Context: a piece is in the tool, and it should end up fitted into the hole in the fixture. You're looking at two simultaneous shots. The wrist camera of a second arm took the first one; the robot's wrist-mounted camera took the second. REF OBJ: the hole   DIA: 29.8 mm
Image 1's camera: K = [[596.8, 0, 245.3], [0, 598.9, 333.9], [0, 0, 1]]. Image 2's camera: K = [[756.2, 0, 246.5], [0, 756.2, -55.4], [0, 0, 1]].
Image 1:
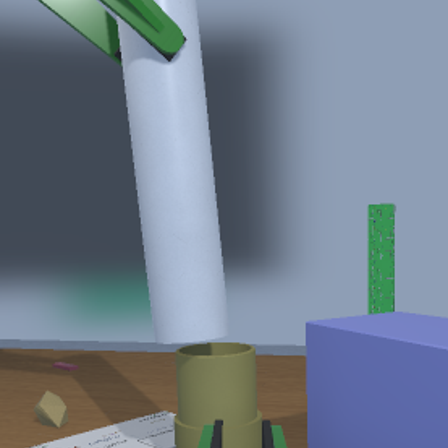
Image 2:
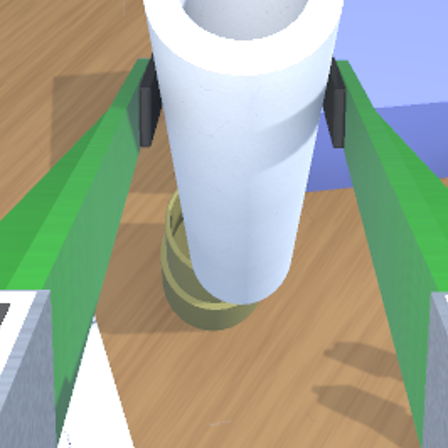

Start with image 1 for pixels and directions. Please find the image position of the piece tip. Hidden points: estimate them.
(192, 337)
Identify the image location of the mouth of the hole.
(215, 348)
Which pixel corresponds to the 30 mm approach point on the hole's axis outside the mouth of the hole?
(212, 275)
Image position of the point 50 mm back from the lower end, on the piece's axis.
(178, 207)
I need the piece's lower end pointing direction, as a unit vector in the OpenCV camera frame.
[0.10, 0.99, 0.12]
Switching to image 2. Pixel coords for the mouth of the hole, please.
(219, 219)
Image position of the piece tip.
(241, 249)
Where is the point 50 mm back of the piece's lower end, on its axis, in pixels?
(241, 189)
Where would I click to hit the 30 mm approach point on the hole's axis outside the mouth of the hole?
(222, 178)
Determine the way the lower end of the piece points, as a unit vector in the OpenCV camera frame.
[-0.01, 0.61, 0.80]
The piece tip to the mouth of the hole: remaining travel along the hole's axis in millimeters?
6.6 mm
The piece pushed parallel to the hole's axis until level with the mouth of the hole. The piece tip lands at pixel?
(239, 257)
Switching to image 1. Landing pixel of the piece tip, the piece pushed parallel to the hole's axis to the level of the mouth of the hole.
(193, 354)
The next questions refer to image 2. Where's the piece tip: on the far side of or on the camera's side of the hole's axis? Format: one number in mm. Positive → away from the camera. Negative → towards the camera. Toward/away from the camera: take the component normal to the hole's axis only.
-10.3
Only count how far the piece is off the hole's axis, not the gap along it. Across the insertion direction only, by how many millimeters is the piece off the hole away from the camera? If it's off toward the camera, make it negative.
-10.3 mm
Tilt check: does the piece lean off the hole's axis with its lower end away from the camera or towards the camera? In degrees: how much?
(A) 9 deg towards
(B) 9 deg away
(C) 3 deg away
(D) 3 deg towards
C
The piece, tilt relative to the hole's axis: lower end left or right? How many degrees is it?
right, 3 deg
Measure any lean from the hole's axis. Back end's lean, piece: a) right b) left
b
